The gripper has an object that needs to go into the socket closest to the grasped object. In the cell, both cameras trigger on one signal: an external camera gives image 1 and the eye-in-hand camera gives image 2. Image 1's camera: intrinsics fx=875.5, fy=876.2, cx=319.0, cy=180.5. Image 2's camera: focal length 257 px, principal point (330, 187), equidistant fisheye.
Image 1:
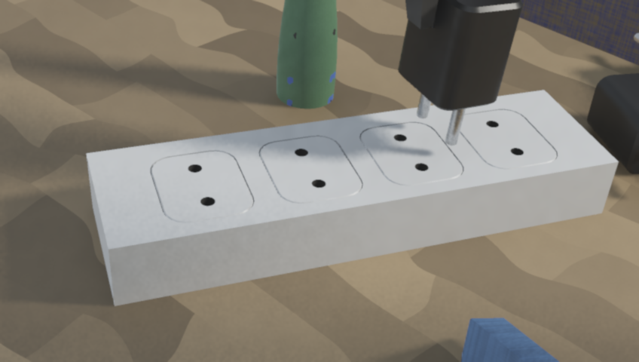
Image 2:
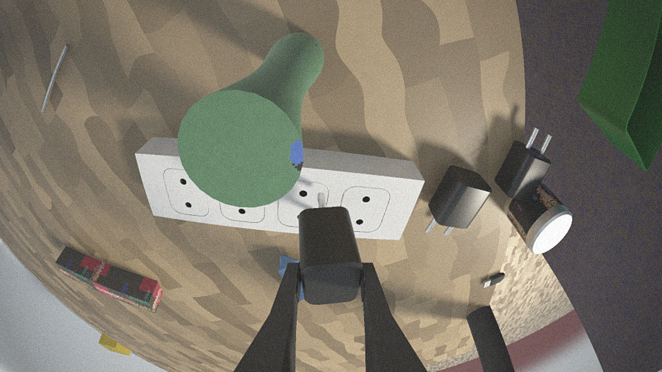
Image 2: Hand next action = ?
Swing the object's back end 4.3° left, pivoting on its leading end. Roll it 8.3° clockwise, as seen from its back end. Move the object 11.6 mm left and 3.4 mm to the far side. Then slide it straight in.
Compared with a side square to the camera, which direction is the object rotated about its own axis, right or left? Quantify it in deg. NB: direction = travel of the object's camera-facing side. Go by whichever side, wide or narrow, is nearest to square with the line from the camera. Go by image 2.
4.5° right
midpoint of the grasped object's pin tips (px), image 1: (435, 129)
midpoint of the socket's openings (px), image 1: (410, 152)
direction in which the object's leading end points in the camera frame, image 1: [-0.13, 0.81, 0.57]
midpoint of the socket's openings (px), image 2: (302, 205)
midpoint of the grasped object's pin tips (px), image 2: (321, 207)
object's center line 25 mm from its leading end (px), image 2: (325, 238)
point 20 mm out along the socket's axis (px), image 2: (300, 228)
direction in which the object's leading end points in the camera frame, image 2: [-0.11, -0.58, 0.81]
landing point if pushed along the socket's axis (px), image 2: (321, 202)
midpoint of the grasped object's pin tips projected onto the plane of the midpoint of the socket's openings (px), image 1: (433, 141)
